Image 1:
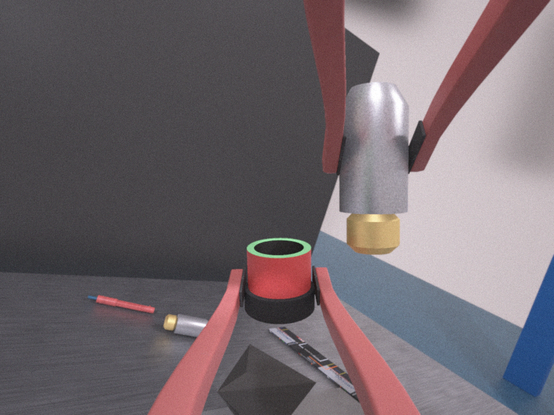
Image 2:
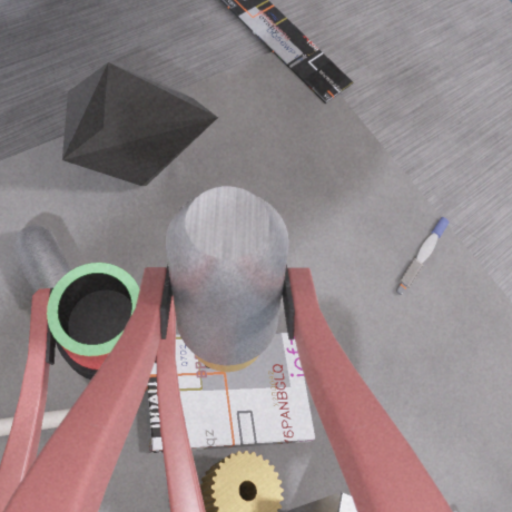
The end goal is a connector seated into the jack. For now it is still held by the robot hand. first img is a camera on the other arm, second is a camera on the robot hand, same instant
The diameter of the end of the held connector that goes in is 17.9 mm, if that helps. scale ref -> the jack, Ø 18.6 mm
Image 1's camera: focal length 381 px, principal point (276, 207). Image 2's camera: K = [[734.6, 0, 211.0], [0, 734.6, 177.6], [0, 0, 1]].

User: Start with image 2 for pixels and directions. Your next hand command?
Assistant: Swing the connector's tail end 2° left and 7° to the near side, pivoting on its tip. Shift the connector 28.7 mm left and 17.6 mm to the far side. Then guide it straight in.
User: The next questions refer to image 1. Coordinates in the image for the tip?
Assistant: (372, 251)
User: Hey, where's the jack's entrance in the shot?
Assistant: (278, 247)
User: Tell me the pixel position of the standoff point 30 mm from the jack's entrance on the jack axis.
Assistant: (277, 166)
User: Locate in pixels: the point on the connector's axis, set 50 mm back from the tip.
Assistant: (373, 104)
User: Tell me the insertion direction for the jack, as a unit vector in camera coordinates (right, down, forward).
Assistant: [0.01, 0.98, 0.20]
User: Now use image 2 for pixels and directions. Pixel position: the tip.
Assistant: (227, 339)
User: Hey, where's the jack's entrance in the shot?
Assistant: (94, 308)
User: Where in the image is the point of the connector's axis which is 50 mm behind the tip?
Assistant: (227, 237)
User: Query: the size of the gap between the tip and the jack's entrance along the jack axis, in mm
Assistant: 0.9 mm
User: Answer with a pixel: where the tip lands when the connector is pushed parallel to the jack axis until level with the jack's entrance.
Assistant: (227, 340)
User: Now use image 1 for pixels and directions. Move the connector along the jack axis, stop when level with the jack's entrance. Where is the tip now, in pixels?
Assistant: (372, 253)
